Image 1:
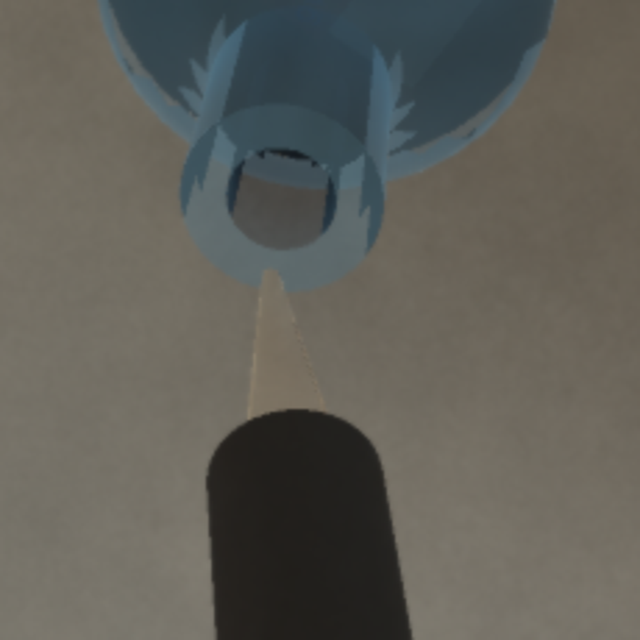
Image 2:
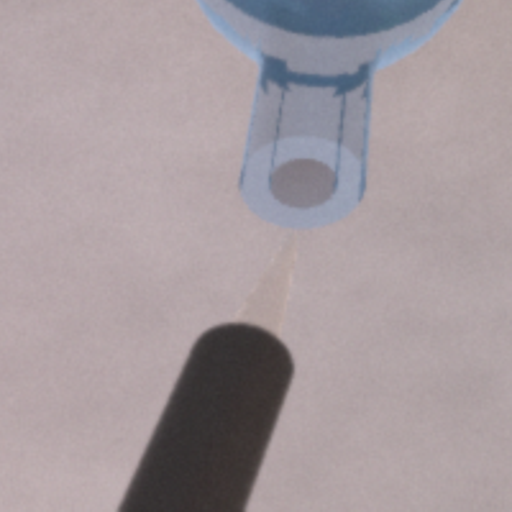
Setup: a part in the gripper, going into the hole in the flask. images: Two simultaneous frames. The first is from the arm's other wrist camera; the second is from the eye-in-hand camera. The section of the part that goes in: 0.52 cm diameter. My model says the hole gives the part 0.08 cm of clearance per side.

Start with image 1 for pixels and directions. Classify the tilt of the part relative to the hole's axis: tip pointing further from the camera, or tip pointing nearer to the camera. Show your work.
Tip at [270, 276]
20 mm back along its center line: [298, 514]
If it were straight, that would be at [237, 464]
The difference has a component of 41.3 px further from the camera
At about 17.57 px/mm, that's 41.3 / 17.57 = 2.4 mm
Its tail end leans asin(2.4 / 20) = 7° that way, so its tip points nearer to the camera
=> Nearer
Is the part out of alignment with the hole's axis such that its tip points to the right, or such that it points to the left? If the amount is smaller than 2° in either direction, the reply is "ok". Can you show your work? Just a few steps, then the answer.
Tip at [270, 276]
20 mm back along its center line: [298, 514]
If it were straight, that would be at [237, 464]
The difference has a component of 68.9 px to the right
At about 20.28 px/mm, that's 68.9 / 20.28 = 3.4 mm
Its tail end leans asin(3.4 / 20) = 10° that way, so its tip points to the left
=> Left
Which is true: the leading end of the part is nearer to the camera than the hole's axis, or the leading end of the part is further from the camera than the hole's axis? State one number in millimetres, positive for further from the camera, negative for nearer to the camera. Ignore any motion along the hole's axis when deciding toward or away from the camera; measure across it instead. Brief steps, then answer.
Image 1: tip at [270, 276], hole at [281, 199]
Image 2: tip at [294, 235], hole at [303, 183]
Let g be the gap along the axis, d the offset away from image 1's camera, and s the offset to the right in image 1
s ≈ 0.2 mm
In image 1 it looks 4.5 mm out along the axis: 0.43 g + 0.9 d = 4.5
In image 2 it looks 4.9 mm out along the axis: 0.69 g - 0.72 d + 0.03 s = 4.9
Solving: g = 8.2 mm, d = 1.1 mm
=> +1.1
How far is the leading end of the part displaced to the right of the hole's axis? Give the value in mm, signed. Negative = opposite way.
+0.2
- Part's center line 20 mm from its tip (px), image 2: [233, 385]
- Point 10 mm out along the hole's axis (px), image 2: [294, 257]
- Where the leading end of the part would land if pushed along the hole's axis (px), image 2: [301, 176]
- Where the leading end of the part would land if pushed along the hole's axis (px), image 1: [281, 215]
